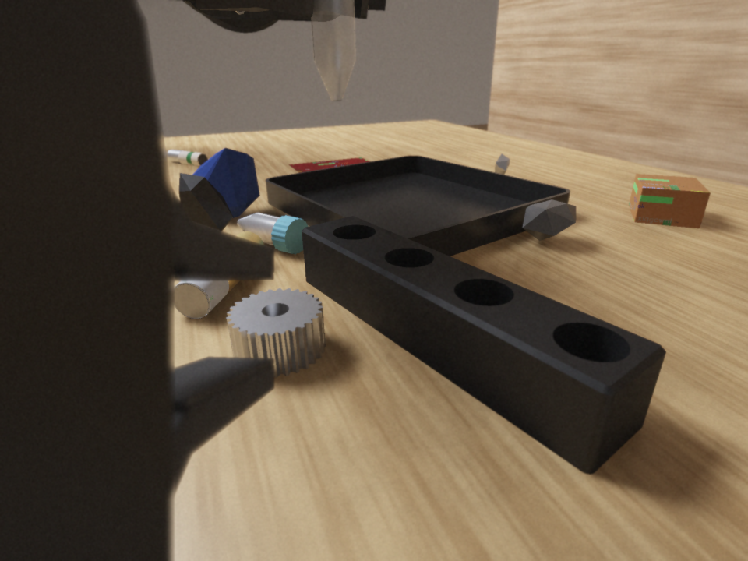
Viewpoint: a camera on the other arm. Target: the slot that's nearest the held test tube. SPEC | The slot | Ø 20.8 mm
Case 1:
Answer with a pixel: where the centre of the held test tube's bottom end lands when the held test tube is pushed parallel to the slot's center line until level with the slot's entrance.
(342, 233)
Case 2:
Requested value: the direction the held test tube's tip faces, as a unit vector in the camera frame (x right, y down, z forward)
[0.01, 0.90, 0.43]
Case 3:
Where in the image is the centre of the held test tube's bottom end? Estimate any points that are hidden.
(336, 100)
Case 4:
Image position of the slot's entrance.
(354, 231)
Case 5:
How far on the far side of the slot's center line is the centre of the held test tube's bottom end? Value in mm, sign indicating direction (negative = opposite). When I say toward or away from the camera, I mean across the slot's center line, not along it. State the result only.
-1.1
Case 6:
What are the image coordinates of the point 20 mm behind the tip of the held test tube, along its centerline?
(334, 47)
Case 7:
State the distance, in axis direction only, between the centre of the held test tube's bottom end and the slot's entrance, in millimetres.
59.1
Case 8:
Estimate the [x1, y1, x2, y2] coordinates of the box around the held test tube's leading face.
[331, 100, 341, 100]
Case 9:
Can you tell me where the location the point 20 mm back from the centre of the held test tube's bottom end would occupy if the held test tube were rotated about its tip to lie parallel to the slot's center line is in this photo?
(334, 47)
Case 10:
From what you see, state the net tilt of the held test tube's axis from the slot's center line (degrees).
0
